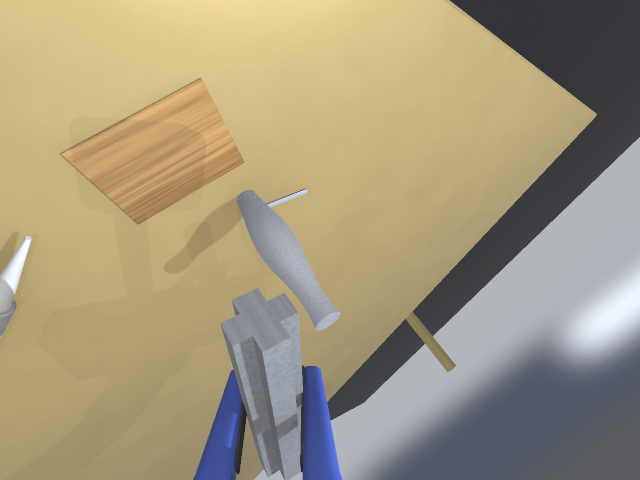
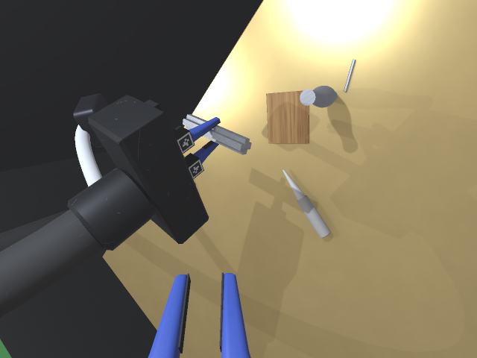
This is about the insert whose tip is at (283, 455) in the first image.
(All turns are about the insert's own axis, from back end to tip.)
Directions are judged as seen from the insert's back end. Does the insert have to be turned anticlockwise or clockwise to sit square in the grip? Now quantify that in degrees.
Clockwise, 31 deg
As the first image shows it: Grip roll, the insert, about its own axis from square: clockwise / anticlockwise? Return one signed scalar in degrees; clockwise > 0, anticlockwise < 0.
-31
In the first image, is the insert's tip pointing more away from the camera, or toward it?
Away
